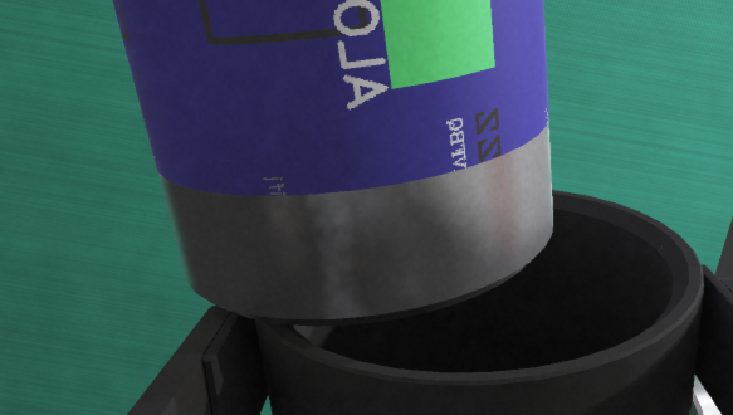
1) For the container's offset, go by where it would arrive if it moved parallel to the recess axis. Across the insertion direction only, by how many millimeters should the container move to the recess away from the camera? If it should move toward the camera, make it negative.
-4.2 mm

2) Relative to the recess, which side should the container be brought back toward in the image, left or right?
Right

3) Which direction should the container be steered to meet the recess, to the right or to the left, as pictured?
It should be steered to the right.

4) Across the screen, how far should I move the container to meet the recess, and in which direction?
15.2 mm to the right

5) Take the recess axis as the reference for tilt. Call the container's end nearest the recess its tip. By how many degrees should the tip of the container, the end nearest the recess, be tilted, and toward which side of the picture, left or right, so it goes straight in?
3° to the left

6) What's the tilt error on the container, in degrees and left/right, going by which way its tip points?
3° right

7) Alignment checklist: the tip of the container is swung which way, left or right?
right
